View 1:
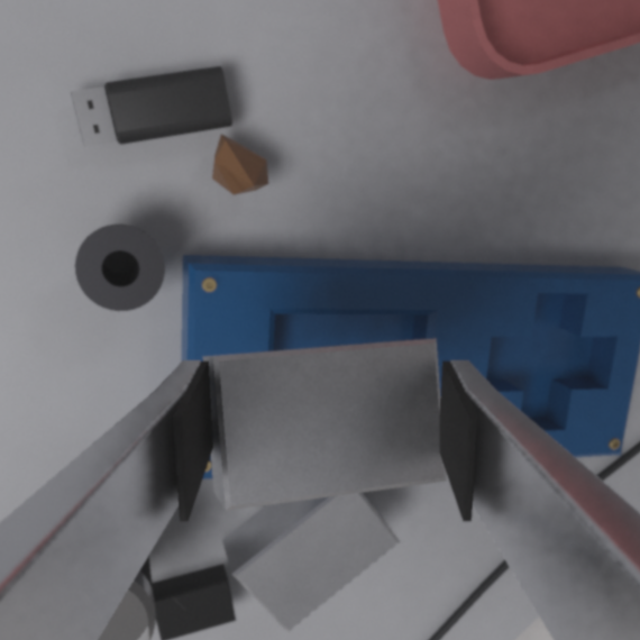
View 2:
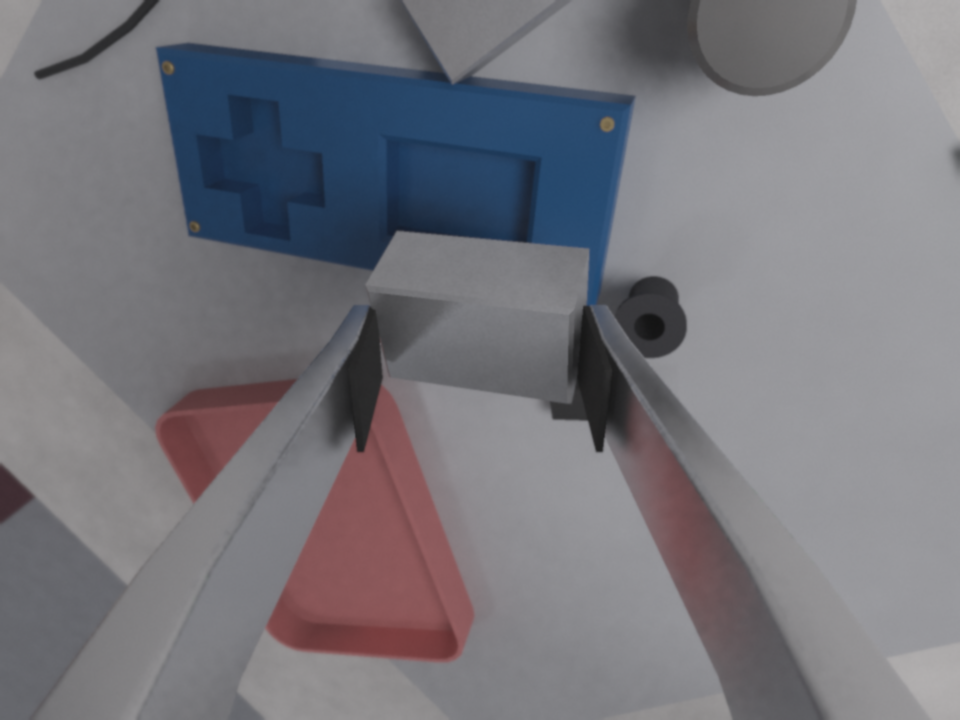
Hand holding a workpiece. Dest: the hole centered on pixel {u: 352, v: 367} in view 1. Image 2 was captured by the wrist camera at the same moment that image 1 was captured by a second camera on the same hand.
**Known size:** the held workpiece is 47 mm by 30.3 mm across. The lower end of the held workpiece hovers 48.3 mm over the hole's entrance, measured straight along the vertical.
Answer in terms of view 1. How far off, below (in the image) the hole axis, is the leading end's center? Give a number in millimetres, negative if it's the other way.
-5
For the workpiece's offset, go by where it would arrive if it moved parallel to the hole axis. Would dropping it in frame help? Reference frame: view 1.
Yes
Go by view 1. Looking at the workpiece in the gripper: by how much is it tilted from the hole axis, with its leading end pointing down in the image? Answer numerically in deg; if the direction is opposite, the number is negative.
+16
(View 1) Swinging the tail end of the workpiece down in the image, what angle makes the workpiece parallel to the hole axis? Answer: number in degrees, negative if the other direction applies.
+16
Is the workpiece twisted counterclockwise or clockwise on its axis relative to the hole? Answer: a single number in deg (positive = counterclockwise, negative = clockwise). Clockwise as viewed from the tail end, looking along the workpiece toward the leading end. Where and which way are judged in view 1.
+4
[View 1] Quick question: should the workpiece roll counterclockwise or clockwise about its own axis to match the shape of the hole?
Clockwise
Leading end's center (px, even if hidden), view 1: (309, 413)
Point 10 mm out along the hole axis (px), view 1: (362, 376)
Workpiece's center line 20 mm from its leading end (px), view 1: (332, 420)
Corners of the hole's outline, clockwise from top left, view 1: (276, 315), (431, 316), (420, 413), (271, 419)
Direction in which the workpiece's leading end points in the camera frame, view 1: [-0.26, 0.00, 0.97]
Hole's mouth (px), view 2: (454, 202)
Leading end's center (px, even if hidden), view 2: (494, 286)
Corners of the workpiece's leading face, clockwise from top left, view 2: (402, 232), (585, 249), (581, 337), (419, 317)
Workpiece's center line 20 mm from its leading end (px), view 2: (474, 340)
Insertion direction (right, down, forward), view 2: [0.28, -0.49, 0.83]
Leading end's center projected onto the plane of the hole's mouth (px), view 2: (534, 226)
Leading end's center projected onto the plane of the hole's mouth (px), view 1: (267, 356)
